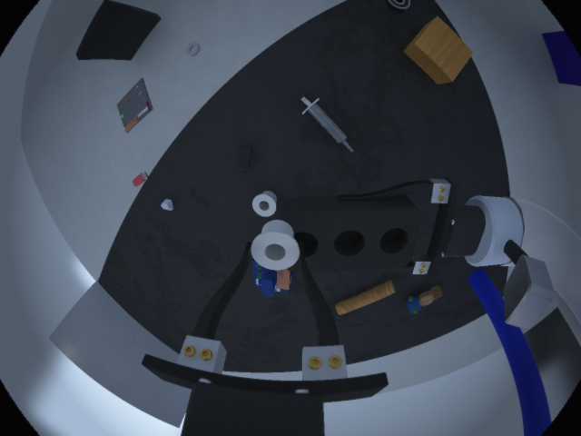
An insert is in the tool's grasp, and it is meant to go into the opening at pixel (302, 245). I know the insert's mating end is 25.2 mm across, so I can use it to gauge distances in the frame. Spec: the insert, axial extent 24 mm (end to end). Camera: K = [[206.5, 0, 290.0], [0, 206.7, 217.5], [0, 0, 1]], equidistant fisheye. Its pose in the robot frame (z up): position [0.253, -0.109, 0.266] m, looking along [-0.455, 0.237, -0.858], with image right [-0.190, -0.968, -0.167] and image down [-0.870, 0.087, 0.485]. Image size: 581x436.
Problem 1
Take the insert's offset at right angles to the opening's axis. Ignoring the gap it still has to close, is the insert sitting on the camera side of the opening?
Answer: Yes

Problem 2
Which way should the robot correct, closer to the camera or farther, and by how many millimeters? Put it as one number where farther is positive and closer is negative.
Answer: +7 mm

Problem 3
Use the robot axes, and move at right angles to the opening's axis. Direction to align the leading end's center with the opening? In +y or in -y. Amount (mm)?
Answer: -y, 18 mm

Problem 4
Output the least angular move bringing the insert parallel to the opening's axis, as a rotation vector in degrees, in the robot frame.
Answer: [-5, 1, 0]

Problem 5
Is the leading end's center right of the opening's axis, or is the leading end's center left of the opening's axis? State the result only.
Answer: left

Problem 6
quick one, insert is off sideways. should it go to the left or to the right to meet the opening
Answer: to the right

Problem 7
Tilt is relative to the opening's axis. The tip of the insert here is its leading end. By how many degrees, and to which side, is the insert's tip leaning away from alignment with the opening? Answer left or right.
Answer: 6 degrees, left

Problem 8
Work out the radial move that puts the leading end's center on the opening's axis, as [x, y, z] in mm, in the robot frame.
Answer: [-14.2, -17.6, -0.8]

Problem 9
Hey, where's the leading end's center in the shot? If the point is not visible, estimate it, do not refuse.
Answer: [277, 233]

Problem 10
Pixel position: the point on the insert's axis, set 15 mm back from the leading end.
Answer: [276, 245]

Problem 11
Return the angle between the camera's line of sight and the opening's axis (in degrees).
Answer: 36°

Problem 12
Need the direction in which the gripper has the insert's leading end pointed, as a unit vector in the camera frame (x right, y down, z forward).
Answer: [0.02, -0.49, 0.87]

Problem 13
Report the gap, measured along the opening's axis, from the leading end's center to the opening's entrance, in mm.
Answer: 1 mm

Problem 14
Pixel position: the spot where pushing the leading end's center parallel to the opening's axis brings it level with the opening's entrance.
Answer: [277, 232]
